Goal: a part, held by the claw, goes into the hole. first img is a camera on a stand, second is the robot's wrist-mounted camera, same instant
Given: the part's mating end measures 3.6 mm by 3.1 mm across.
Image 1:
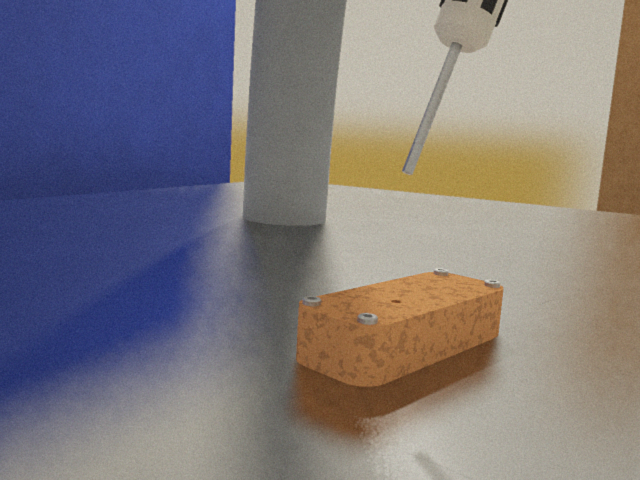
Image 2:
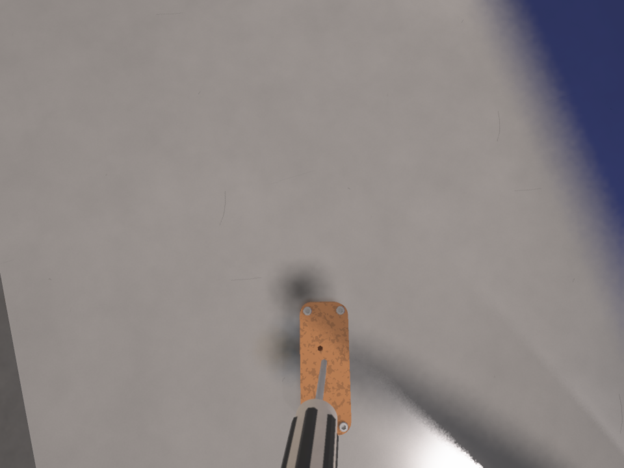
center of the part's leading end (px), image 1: (406, 173)
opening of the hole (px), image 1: (396, 301)
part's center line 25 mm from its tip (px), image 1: (435, 101)
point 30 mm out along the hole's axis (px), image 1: (403, 213)
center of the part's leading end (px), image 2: (324, 361)
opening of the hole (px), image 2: (320, 348)
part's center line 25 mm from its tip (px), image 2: (320, 387)
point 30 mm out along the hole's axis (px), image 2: (322, 357)
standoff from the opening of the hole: 42.9 mm
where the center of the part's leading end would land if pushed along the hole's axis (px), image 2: (320, 348)
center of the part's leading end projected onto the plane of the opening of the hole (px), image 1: (396, 301)
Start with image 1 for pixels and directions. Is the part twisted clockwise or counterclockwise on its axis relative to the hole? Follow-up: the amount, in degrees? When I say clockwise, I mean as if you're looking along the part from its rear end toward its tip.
Unclear from this view: probably between 17° clockwise and 24° counterclockwise. A closer look or another angle would help.
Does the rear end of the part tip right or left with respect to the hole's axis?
right
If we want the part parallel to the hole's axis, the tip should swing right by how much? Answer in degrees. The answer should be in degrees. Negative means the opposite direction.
+17
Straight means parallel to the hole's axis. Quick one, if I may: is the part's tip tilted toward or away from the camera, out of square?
Toward
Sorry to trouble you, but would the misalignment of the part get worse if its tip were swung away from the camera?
No
